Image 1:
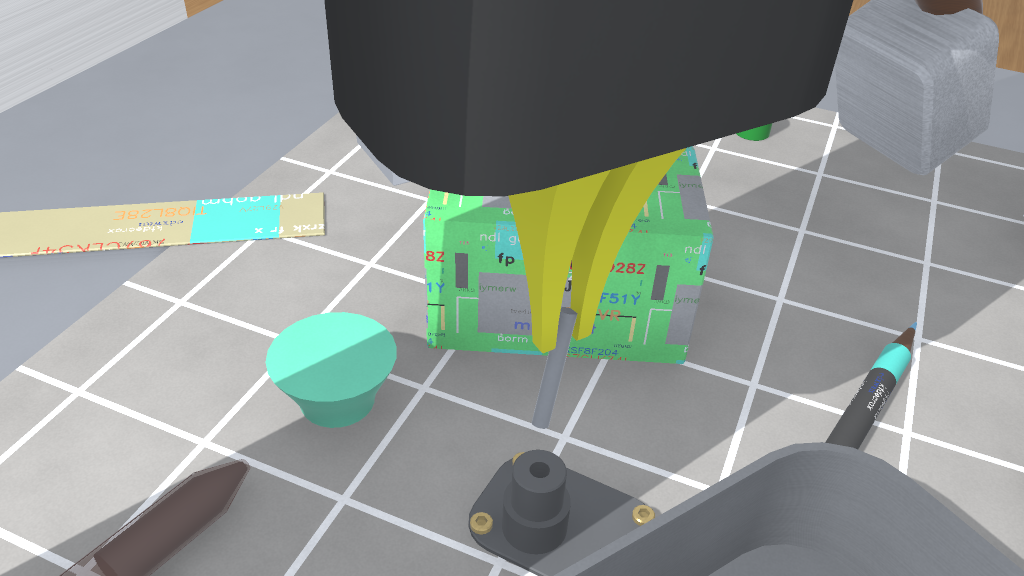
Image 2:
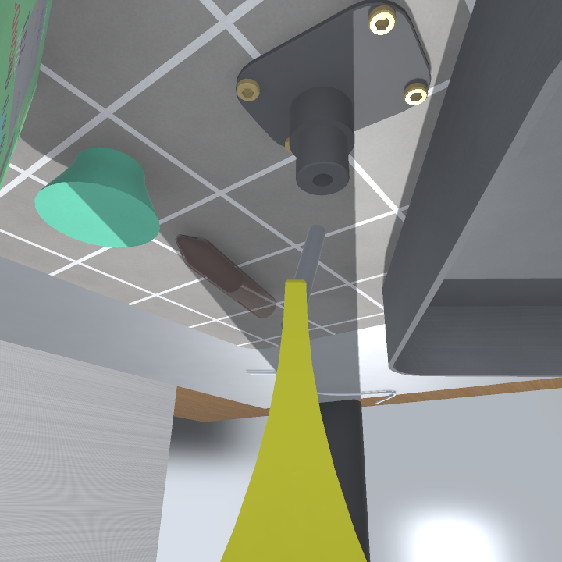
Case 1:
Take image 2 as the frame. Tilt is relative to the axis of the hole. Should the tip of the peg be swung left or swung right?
It should be swung left.

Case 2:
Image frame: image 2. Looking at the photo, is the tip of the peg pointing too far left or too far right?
It's pointing too far right.

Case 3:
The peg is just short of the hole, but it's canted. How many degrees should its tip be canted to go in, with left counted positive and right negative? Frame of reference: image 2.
+10.2°

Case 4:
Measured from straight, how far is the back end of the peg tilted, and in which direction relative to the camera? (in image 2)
19.4°, toward the camera

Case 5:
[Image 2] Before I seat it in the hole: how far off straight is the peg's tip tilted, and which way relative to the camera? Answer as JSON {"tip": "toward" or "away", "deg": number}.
{"tip": "away", "deg": 19.4}

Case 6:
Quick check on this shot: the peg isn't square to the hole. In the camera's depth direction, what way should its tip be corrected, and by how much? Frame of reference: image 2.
Toward the camera, 19.4°

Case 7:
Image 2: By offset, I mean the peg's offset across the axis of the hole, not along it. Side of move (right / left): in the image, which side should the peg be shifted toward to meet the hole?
Right

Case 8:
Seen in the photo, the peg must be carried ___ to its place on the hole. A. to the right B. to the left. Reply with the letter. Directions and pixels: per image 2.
A

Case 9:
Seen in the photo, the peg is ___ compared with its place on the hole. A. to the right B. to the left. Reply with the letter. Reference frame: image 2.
B
